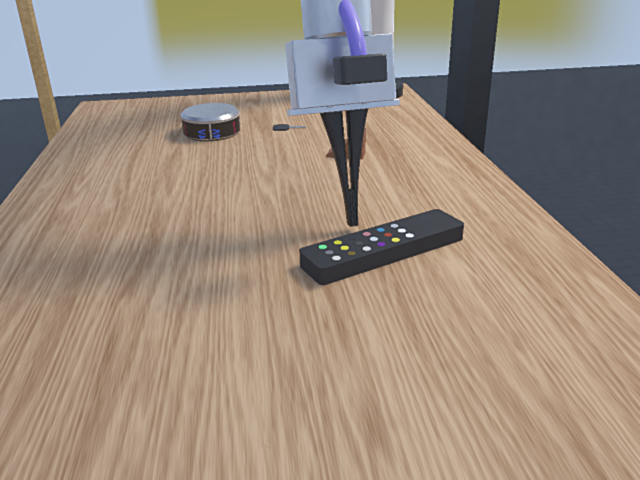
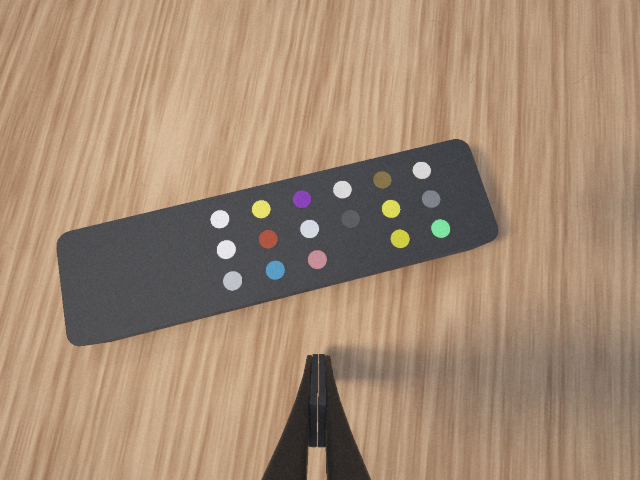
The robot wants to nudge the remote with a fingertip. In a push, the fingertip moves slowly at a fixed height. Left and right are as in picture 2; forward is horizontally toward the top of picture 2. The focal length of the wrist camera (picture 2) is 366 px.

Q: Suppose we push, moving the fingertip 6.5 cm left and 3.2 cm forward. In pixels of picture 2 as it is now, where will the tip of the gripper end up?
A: (153, 285)

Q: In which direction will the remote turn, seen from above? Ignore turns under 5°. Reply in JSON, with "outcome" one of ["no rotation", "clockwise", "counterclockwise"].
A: {"outcome": "clockwise"}

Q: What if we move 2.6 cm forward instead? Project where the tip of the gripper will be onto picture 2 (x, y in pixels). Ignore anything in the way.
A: (318, 298)
